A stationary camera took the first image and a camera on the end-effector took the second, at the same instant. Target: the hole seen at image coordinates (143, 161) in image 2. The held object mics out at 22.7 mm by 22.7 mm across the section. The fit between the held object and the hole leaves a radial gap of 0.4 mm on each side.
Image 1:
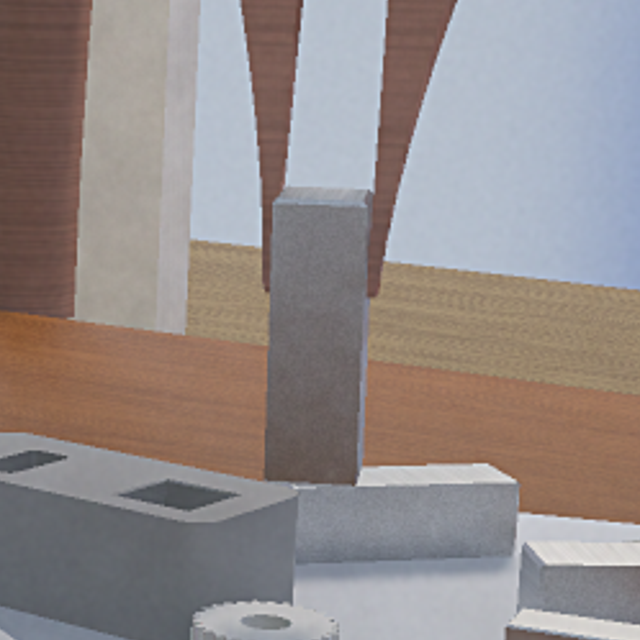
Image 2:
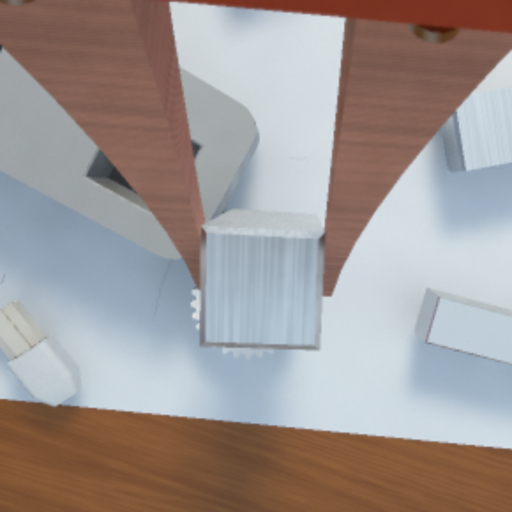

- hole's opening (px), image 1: (176, 494)
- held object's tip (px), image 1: (313, 476)
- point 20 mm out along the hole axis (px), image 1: (180, 420)
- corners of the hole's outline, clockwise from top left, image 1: (114, 494), (165, 479), (238, 494), (187, 510)
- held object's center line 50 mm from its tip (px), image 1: (321, 279)
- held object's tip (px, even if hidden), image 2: (273, 252)
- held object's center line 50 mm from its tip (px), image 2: (266, 275)
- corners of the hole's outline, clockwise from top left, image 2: (123, 102), (200, 146), (161, 218), (84, 176)
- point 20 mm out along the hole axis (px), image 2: (129, 158)
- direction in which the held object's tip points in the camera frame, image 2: [-0.13, -0.21, 0.97]
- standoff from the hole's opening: 13 mm
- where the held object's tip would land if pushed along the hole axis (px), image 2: (274, 248)
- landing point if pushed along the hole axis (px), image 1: (310, 527)
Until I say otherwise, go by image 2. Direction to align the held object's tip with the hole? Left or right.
left
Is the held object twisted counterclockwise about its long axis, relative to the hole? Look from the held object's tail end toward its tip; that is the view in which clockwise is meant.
yes
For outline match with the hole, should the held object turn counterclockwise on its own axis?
no
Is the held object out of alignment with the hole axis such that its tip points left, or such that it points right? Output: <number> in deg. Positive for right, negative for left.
1.1
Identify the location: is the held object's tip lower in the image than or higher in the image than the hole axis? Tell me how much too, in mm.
lower, 25 mm
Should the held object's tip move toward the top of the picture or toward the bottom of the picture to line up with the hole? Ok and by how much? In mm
up, 25 mm
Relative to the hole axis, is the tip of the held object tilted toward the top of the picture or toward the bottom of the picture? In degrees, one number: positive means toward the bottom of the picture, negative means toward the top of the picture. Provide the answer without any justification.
-1.0
